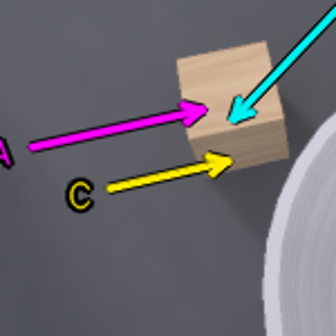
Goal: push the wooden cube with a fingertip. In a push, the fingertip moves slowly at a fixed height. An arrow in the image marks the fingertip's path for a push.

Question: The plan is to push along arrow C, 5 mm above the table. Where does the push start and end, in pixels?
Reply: From [110, 188] to [227, 161]

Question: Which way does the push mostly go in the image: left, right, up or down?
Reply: right

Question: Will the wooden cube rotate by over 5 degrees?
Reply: Yes
